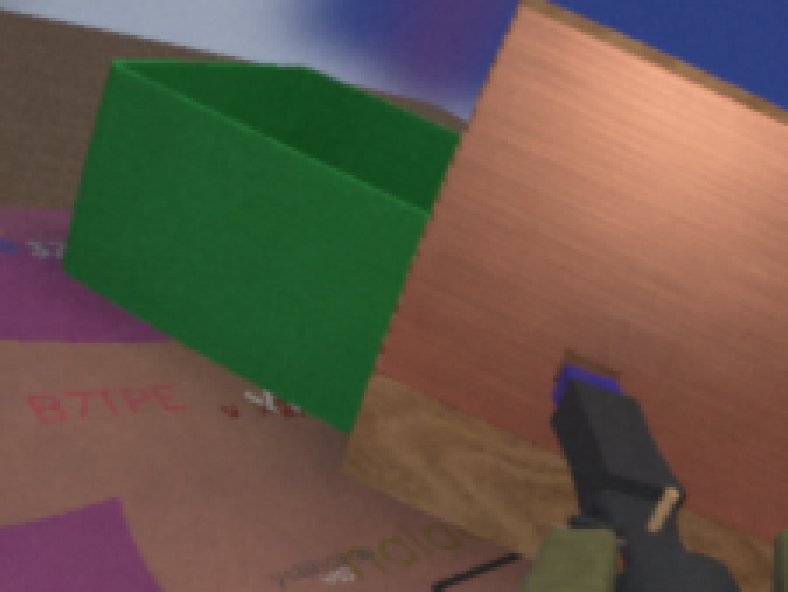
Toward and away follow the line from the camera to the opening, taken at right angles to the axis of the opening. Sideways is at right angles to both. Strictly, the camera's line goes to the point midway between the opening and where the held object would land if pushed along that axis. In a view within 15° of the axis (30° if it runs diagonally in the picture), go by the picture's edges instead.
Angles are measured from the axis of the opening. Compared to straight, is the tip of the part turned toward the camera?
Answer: Yes
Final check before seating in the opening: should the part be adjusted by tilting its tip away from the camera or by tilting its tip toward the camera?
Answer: It should be adjusted by tilting its tip 2° away from the camera.
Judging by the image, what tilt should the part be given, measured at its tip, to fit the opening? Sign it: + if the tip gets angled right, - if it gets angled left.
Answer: 20°
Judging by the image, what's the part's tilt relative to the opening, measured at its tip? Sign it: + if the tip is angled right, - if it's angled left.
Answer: -20°
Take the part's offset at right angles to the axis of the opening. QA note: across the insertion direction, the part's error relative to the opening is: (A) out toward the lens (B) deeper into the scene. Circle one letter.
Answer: A
